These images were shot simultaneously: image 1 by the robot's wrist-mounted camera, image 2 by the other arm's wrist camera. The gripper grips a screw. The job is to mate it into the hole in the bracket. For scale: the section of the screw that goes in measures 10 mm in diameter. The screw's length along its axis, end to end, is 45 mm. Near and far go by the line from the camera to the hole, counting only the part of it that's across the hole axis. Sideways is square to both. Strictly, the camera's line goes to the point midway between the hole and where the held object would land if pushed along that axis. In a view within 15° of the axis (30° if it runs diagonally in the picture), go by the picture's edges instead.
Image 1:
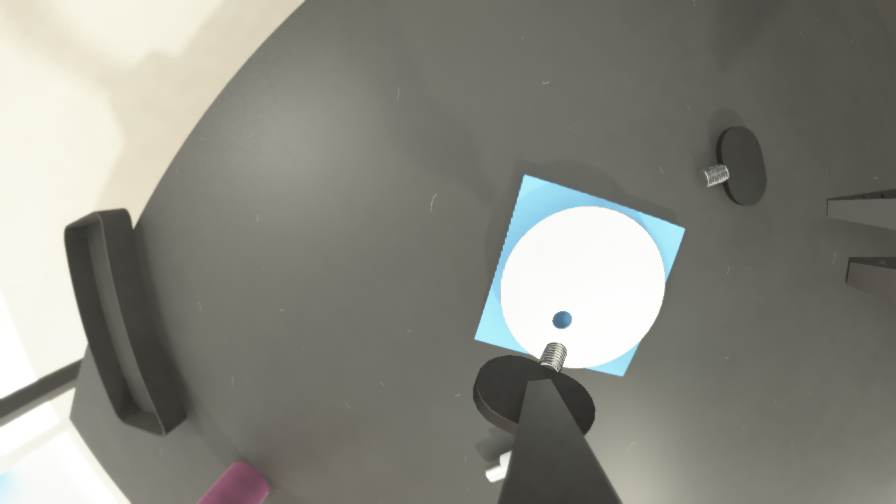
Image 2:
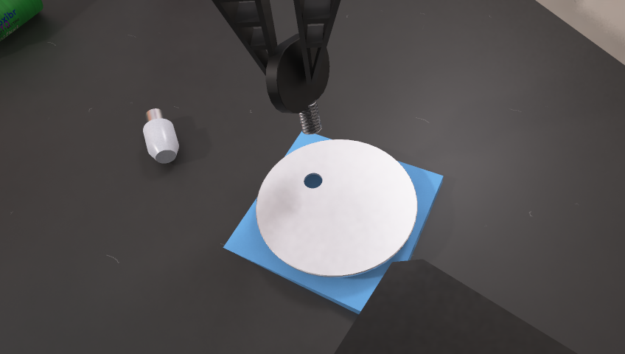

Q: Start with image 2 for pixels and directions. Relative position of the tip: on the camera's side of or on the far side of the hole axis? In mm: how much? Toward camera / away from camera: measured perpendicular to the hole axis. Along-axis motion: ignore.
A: far side, 6.4 mm
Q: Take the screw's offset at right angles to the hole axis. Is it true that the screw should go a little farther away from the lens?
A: No
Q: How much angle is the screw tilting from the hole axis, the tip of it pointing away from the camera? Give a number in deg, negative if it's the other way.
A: -22
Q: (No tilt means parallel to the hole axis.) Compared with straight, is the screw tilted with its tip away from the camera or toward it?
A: It's tilted with its tip toward the camera.
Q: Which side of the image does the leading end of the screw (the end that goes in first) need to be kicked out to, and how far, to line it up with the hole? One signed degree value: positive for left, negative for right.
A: 3°
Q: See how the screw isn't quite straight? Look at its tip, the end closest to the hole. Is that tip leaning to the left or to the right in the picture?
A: Right
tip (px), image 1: (556, 350)
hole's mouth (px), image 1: (562, 320)
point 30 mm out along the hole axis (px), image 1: (571, 349)
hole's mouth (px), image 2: (313, 180)
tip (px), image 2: (312, 130)
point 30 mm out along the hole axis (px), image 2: (307, 145)
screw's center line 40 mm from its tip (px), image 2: (295, 50)
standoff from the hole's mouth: 33.3 mm
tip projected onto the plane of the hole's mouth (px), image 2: (318, 170)
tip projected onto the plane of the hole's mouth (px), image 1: (548, 317)
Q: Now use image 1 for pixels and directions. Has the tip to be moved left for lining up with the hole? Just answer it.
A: no
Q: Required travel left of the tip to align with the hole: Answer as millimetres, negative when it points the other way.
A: -6.4
